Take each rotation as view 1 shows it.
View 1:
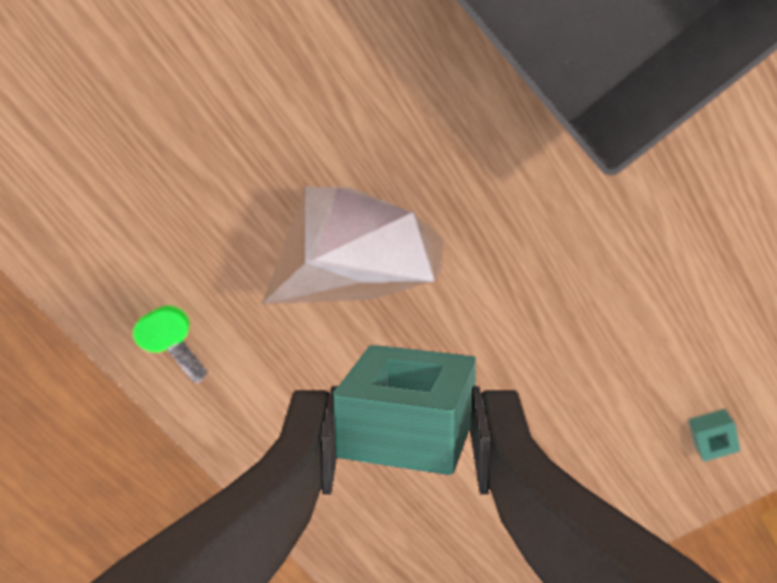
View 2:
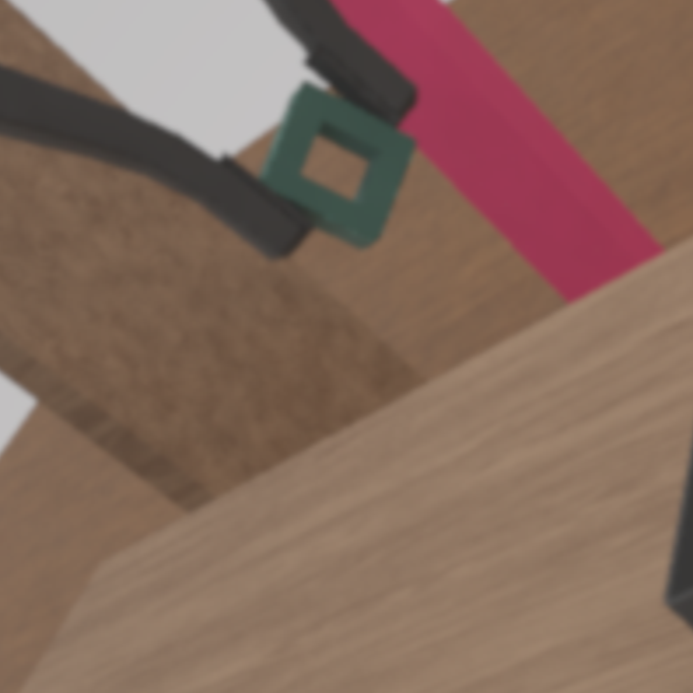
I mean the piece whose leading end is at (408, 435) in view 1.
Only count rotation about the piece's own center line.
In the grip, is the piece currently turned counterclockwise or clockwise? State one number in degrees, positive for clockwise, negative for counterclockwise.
15
